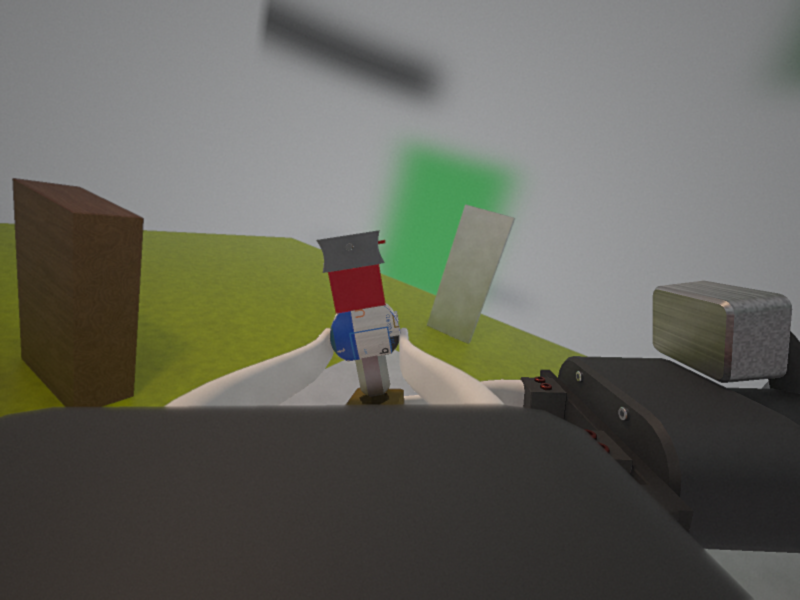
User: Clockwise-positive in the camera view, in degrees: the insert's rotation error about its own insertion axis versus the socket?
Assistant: -17°

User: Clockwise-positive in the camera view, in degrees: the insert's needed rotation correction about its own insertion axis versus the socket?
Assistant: 17°

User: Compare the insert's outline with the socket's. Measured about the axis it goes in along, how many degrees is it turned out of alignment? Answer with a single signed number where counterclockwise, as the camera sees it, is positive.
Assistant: +17 degrees

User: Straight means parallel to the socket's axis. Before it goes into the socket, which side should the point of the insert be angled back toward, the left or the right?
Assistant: It should be angled back toward the left.

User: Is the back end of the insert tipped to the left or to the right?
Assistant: left

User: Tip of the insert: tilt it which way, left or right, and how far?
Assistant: 5° to the left

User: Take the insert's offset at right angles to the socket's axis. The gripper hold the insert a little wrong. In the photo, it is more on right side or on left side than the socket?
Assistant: Right side

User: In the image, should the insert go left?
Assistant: Yes

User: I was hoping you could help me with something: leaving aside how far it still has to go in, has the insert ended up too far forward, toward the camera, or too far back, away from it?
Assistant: back

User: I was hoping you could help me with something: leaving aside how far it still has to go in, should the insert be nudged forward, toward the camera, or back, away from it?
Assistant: forward
